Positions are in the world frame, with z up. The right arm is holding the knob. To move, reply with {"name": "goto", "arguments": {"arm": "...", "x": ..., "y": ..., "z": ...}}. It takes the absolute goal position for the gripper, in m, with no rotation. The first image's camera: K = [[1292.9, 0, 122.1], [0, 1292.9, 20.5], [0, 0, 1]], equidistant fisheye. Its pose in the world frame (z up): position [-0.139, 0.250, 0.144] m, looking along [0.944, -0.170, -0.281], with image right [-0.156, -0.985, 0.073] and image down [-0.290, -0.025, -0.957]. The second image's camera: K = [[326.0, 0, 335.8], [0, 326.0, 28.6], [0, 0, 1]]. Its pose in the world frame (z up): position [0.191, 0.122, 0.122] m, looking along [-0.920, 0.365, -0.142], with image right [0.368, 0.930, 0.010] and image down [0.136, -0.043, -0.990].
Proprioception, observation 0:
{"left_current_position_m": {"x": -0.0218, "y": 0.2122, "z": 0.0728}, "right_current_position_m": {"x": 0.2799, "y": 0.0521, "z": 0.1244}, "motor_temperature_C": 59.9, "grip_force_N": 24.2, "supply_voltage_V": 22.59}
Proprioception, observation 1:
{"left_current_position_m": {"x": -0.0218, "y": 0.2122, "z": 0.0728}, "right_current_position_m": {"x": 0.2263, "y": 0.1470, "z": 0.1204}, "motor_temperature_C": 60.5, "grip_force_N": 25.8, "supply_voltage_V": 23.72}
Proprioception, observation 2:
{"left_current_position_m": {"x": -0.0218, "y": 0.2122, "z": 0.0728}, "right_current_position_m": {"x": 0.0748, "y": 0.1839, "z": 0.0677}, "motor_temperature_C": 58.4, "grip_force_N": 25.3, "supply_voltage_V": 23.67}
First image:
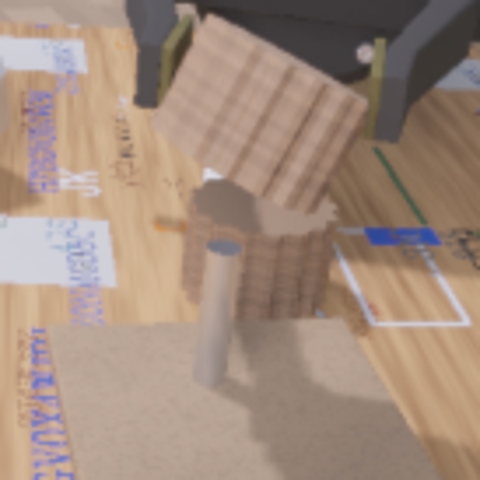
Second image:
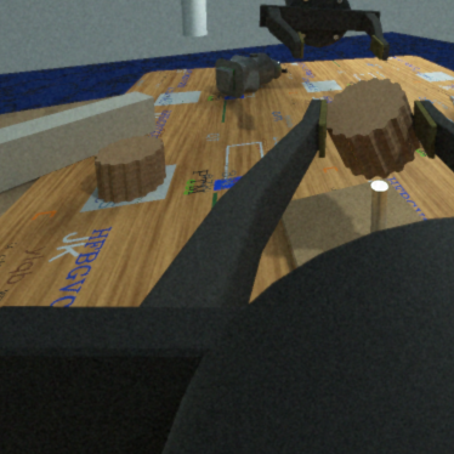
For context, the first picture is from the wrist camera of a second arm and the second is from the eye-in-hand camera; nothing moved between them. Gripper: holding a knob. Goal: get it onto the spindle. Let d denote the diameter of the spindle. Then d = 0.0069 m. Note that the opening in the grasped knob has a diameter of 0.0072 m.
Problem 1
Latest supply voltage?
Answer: 23.67 V
